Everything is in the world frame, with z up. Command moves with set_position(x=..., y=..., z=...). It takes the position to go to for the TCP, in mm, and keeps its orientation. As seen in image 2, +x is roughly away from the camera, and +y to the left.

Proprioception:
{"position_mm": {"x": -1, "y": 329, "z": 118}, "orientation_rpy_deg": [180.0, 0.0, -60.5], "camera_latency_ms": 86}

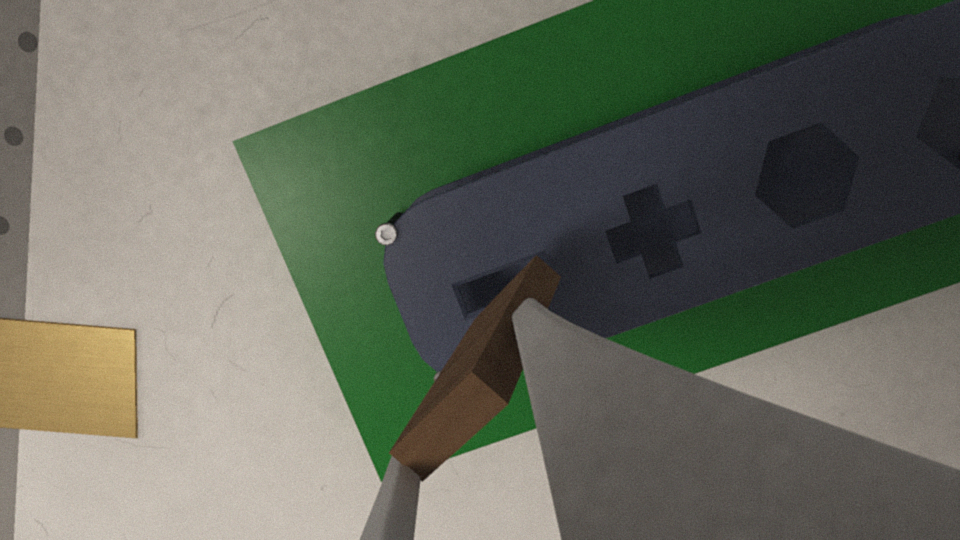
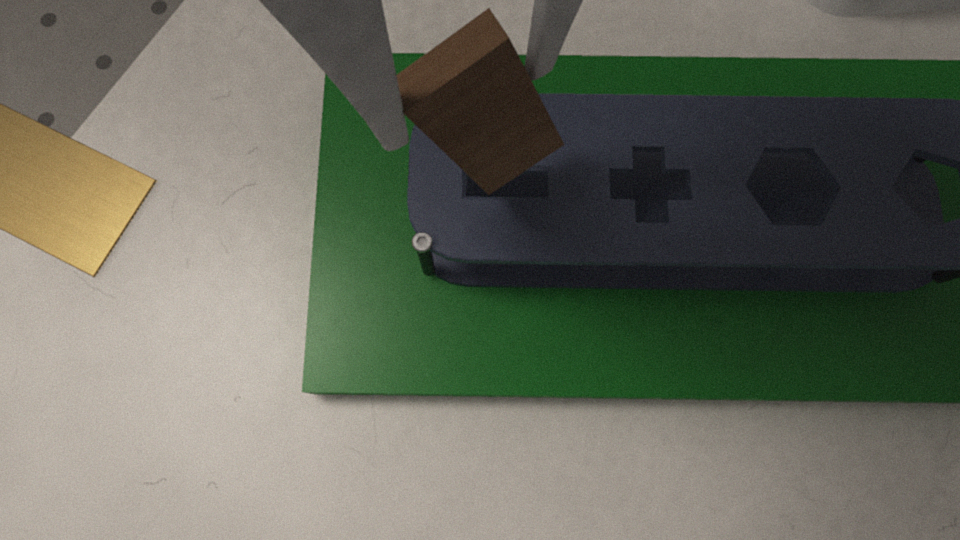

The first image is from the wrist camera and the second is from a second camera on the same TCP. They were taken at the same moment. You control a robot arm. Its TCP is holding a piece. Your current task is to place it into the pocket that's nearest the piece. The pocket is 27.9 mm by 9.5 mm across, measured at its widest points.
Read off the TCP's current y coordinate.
329 mm
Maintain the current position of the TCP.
set_position(x=-1, y=329, z=118)
